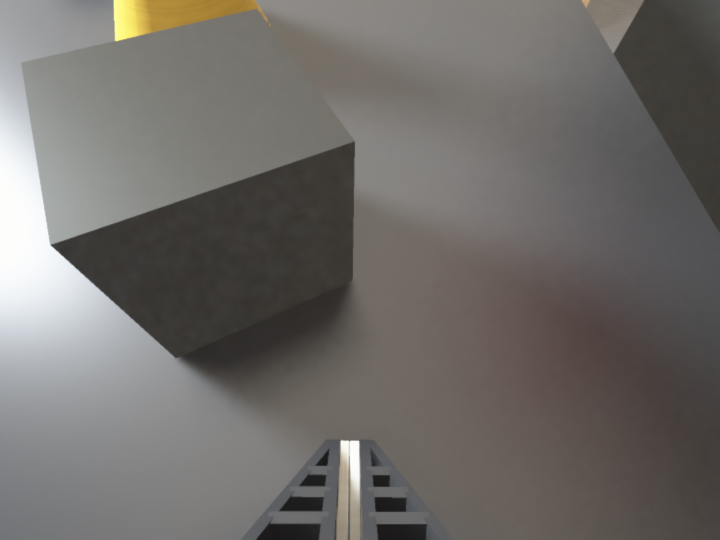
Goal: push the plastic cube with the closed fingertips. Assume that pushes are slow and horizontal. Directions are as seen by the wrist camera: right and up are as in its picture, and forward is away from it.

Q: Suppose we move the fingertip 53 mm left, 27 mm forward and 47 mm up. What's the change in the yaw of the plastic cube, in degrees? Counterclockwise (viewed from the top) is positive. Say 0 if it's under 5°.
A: -26
